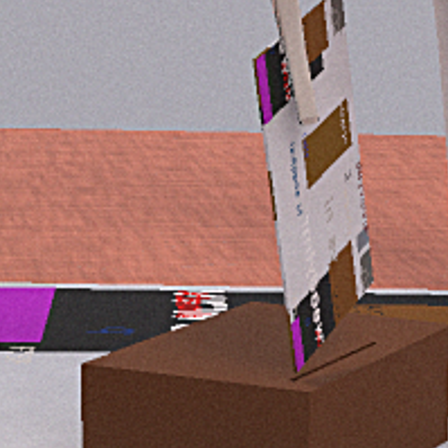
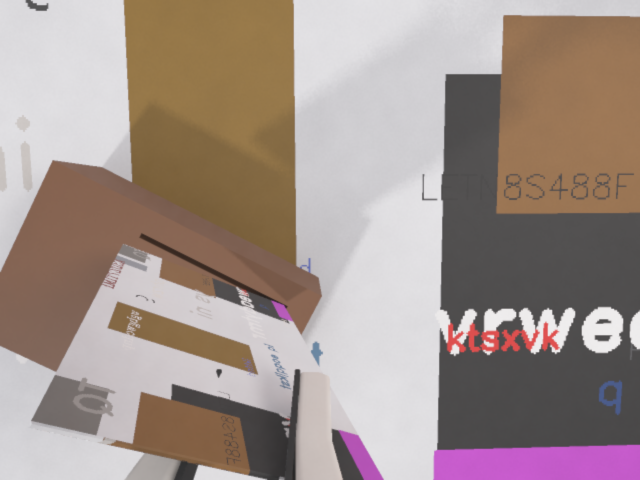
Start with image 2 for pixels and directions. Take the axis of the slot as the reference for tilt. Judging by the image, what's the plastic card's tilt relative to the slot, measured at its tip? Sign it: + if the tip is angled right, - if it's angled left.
-15°
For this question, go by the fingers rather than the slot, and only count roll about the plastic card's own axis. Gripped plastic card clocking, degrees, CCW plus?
-28°
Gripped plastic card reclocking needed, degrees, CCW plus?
+28°
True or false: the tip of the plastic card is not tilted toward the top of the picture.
False
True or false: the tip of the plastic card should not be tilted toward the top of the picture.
True
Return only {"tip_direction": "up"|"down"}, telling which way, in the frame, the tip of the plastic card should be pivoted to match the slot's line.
{"tip_direction": "down"}
